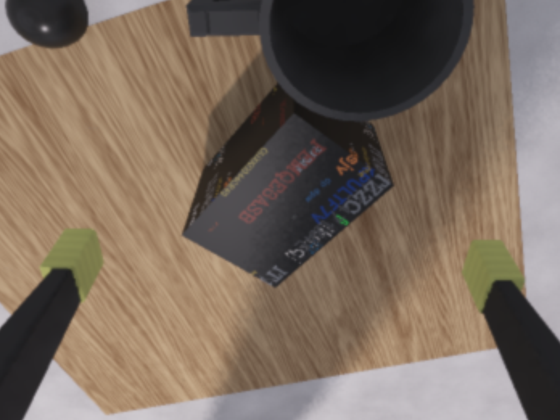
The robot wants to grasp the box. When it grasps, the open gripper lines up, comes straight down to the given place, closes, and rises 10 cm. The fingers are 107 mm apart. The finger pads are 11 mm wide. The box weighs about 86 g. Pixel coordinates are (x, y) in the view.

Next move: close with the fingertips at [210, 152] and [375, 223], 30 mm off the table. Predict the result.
It's held firmly, and lifts cleanly.
